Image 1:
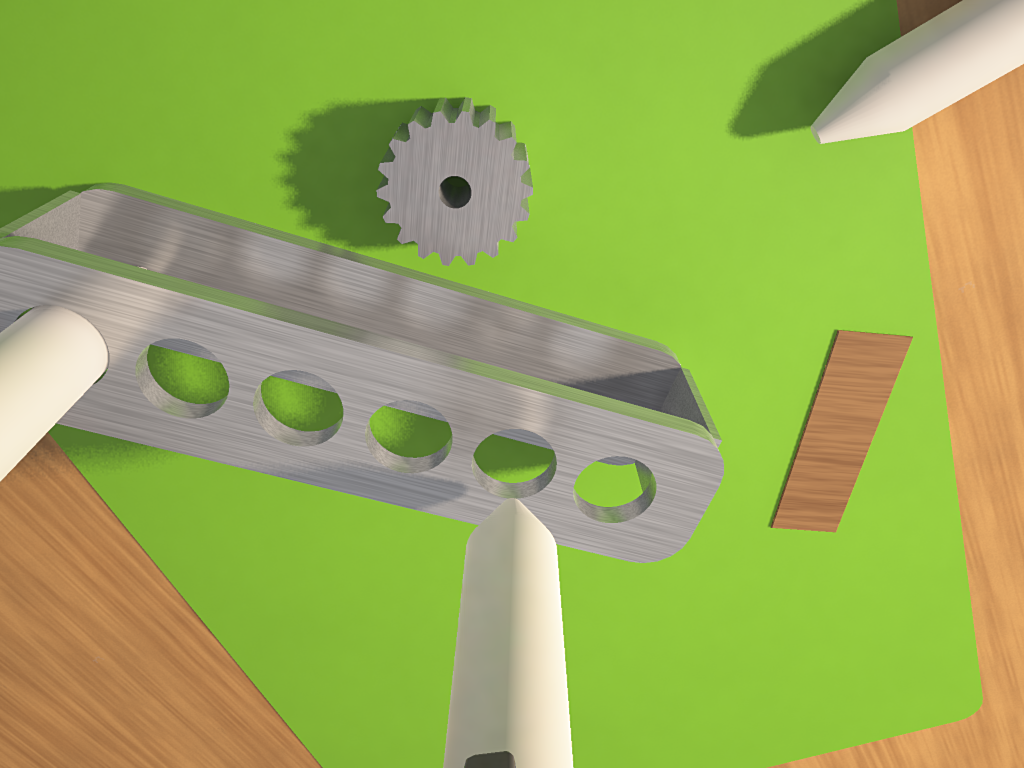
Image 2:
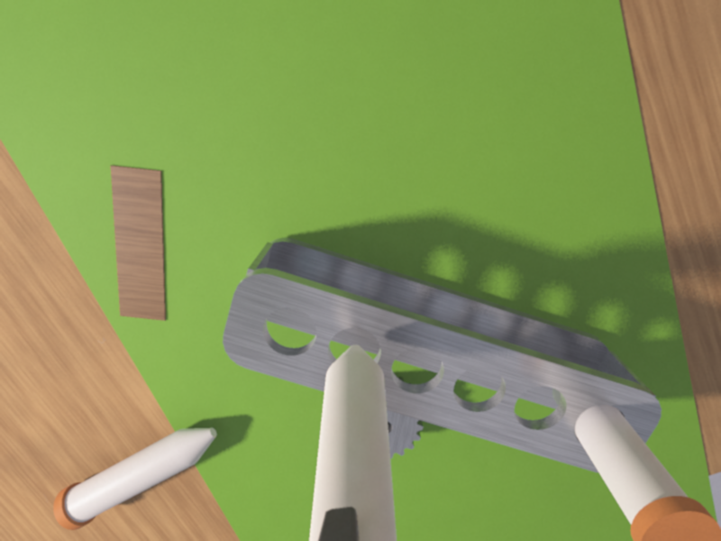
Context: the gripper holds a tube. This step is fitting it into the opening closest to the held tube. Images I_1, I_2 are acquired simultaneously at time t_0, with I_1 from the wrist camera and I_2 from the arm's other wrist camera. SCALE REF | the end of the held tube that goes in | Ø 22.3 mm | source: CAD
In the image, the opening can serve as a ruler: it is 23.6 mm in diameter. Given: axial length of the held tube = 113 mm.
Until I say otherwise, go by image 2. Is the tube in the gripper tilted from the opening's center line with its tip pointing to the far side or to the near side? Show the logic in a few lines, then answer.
If it were straight, the tube would be seen about 28° from end-on
It's seen about 33° from end-on
Its tail end leans 33 - 28 = 5° to the far side, so its tip points to the near side
Answer: Near side

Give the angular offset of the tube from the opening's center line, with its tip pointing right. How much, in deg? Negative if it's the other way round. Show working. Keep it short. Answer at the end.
Tip at [355, 350]
50 mm back along its center line: [354, 435]
If it were straight, that would be at [350, 424]
The difference has a component of 4.3 px right
At about 3.07 px/mm, that's 4.3 / 3.07 = 1.4 mm
Its tail end leans asin(1.4 / 50) = 2° that way, so its tip points left
Answer: -2

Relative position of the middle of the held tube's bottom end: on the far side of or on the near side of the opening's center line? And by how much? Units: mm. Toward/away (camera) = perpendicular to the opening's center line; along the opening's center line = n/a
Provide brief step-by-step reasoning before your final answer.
Image 2: tip at [355, 350], opening at [354, 351]
Image 1: tip at [511, 506], opening at [514, 464]
Let g be the gap along the axis, d the offset away from image 2's camera, and s the offset to the right in image 2
s ≈ 0.4 mm
In image 2 it looks -0.6 mm out along the axis: 0.48 g + 0.88 d = -0.6
In image 1 it looks 11.2 mm out along the axis: 0.58 g - 0.81 d - 0.07 s = 11.2
Solving: g = 10.4 mm, d = -6.4 mm
Answer: Near side, 6.4 mm

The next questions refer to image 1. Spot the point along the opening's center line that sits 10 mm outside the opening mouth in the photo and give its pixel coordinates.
[514, 486]

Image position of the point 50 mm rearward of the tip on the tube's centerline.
[510, 640]

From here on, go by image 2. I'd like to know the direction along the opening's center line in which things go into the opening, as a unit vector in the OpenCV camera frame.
[0.03, -0.33, 0.94]

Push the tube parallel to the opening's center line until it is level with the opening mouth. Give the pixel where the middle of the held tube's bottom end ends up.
[356, 338]

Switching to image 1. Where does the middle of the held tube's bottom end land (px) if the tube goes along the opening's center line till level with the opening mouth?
[511, 483]

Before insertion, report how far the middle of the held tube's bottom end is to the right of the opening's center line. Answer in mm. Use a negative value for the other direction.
-1.0

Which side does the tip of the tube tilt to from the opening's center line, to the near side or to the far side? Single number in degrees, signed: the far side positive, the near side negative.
5

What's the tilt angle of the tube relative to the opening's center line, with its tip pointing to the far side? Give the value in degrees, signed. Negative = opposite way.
5

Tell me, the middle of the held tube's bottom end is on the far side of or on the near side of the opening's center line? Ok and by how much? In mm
Far side, 6.4 mm

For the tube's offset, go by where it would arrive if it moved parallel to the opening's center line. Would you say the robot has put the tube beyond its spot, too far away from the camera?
Yes
